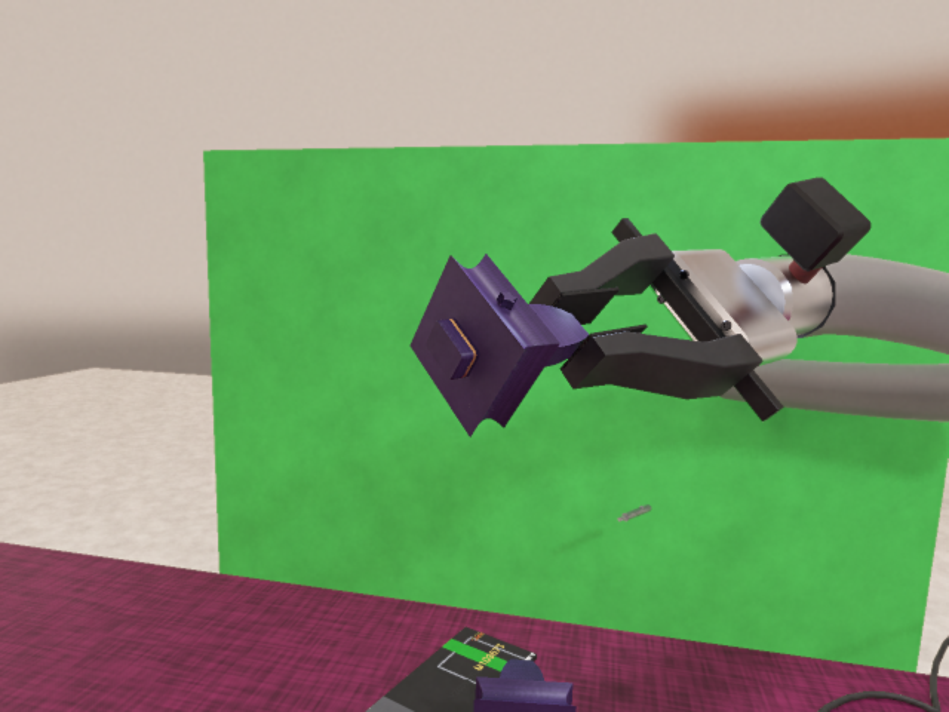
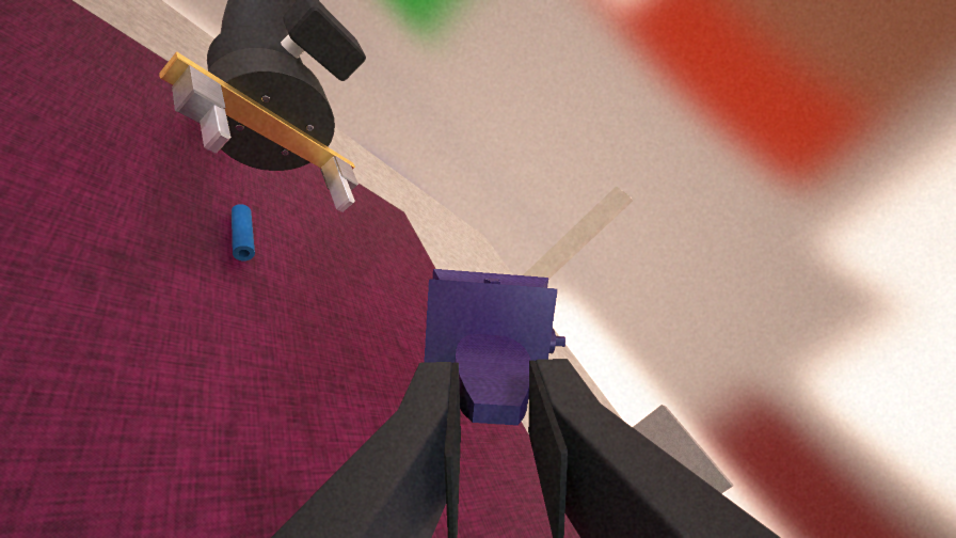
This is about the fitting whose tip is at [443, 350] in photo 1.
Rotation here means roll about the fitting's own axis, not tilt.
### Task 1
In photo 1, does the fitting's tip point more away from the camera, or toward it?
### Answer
toward
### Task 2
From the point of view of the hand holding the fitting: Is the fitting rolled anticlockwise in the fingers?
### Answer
no
